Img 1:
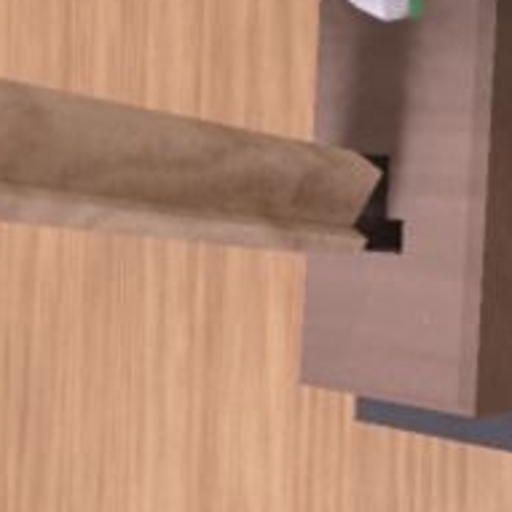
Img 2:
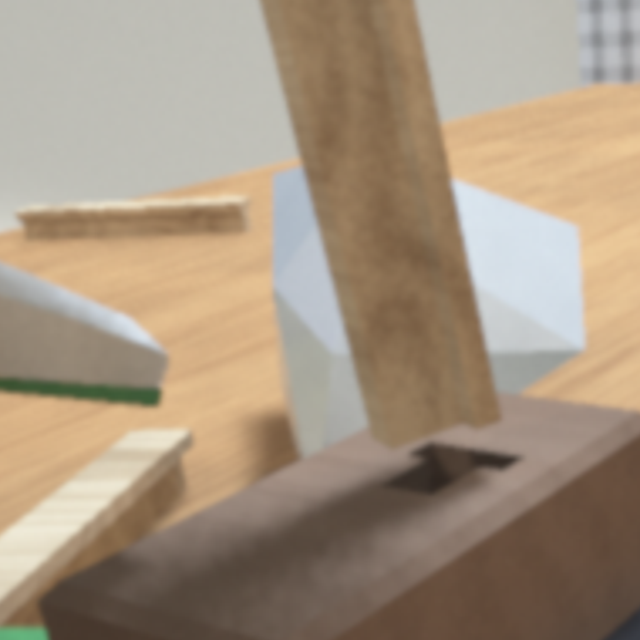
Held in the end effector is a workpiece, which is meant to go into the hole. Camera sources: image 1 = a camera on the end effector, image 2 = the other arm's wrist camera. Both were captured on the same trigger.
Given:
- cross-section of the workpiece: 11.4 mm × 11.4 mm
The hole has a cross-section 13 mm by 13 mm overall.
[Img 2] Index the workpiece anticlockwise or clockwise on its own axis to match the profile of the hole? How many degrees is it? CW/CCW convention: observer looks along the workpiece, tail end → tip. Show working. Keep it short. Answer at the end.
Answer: Across its tip, its midline runs from (381, 444) to (477, 409)
Matched to the hole, that would run from (397, 447) to (461, 406)
So it's rolled about 29° clockwise
Final answer: 29° anticlockwise

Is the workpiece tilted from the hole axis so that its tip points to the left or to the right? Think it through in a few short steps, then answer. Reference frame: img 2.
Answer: Tip at (430, 426)
30 mm back along its center line: (361, 132)
If it were straight, that would be at (398, 126)
The difference has a component of 37.6 px to the left
At about 10.56 px/mm, that's 37.6 / 10.56 = 3.6 mm
Its tail end leans asin(3.6 / 30) = 7° that way, so its tip points to the right
Final answer: Right
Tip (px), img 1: (347, 199)
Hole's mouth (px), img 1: (367, 202)
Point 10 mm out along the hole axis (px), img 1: (316, 200)
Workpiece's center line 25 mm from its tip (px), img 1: (221, 178)
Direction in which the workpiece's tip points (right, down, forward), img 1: [0.60, 0.11, 0.79]
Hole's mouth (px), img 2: (442, 468)
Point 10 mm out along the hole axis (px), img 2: (433, 378)
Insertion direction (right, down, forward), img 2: [0.08, 0.90, 0.43]
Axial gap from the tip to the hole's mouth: 4.8 mm
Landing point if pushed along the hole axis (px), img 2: (435, 469)
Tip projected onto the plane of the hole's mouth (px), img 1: (371, 200)
